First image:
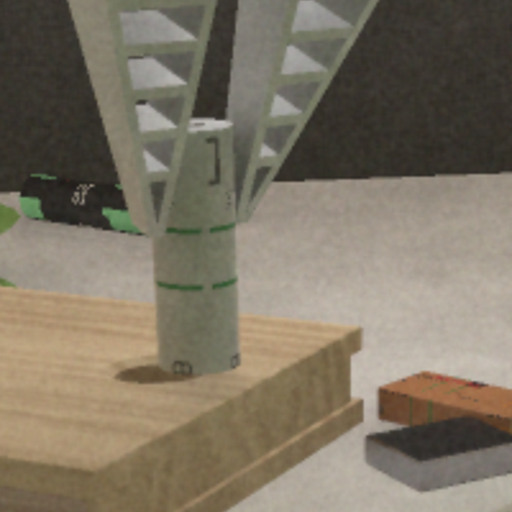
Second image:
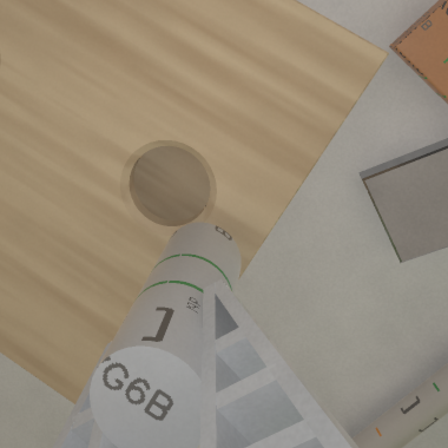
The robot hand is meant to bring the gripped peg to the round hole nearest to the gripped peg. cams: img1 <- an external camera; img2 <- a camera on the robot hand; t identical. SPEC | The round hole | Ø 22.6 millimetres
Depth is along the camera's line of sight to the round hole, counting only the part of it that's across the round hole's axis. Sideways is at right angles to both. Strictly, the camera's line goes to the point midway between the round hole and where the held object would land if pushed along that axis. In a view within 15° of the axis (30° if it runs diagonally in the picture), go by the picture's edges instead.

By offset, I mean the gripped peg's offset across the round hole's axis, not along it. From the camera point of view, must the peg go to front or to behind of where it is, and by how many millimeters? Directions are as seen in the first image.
To behind, 16.9 mm

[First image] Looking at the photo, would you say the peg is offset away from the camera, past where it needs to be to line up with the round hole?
No
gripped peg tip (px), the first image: (199, 363)
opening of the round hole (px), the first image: (158, 368)
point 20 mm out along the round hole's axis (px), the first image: (155, 291)
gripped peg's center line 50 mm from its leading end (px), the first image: (190, 158)
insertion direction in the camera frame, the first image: [0.00, 0.95, 0.31]
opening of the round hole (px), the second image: (167, 188)
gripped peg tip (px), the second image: (202, 259)
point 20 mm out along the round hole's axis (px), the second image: (149, 212)
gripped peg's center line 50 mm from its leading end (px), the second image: (159, 375)
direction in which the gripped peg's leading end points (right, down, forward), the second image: [0.21, -0.14, 0.97]
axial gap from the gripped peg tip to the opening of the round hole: 5.8 mm
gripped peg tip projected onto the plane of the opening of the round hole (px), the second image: (205, 250)
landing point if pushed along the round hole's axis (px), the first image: (200, 386)
